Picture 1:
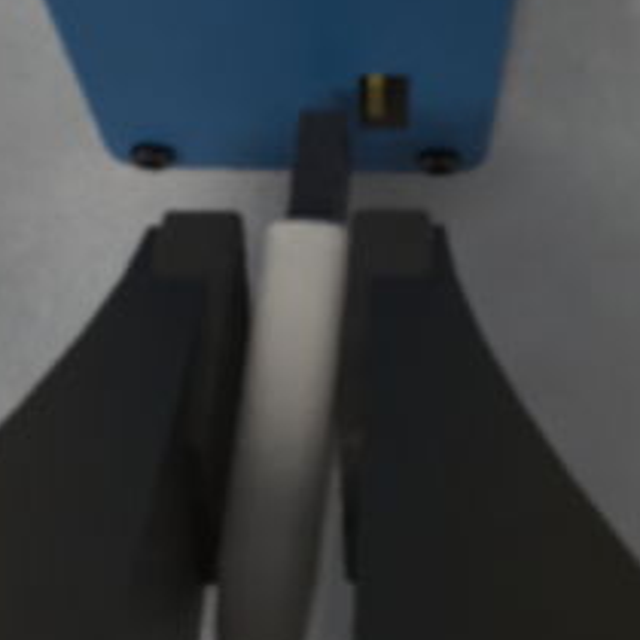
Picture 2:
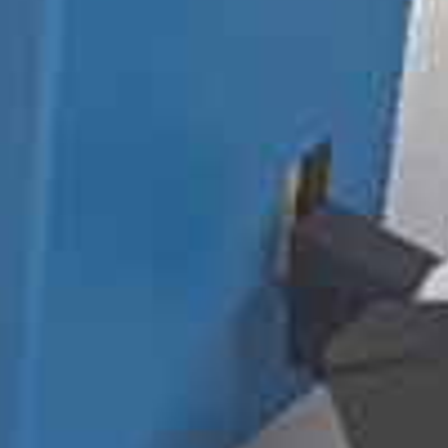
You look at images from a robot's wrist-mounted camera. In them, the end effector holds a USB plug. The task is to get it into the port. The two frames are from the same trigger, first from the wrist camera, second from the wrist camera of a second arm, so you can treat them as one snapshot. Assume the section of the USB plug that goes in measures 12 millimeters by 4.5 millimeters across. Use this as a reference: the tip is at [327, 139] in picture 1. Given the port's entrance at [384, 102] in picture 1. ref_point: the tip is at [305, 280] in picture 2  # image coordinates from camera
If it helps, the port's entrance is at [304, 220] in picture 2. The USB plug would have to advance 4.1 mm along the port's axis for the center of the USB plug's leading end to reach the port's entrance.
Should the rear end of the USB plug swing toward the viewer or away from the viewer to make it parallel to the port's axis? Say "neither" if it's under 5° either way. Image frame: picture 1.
neither

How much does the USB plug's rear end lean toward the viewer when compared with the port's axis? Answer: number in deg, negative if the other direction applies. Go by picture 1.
3

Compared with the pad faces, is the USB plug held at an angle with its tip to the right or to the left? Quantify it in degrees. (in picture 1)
4° right

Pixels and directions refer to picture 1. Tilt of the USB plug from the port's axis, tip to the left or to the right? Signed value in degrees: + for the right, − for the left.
4

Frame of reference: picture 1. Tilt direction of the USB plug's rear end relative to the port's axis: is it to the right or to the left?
left

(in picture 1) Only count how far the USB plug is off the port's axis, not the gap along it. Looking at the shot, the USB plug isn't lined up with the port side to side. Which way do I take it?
Right

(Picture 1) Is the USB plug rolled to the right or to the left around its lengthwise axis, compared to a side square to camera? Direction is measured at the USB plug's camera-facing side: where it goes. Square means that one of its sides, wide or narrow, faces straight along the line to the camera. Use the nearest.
left
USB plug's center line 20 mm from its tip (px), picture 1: [303, 340]
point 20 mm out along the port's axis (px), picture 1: [379, 301]
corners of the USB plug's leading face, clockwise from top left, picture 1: [300, 108], [348, 111], [352, 169], [308, 166]
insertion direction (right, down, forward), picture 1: [0.01, -0.87, 0.50]
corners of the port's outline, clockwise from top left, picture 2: [290, 165], [333, 133], [317, 273], [275, 305]
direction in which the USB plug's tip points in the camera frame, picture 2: [-0.74, -0.36, 0.56]
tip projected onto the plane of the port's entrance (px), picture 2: [257, 254]
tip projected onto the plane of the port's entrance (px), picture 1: [328, 101]

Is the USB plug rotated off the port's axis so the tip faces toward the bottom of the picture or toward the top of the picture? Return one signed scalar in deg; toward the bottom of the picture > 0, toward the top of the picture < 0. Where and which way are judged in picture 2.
0
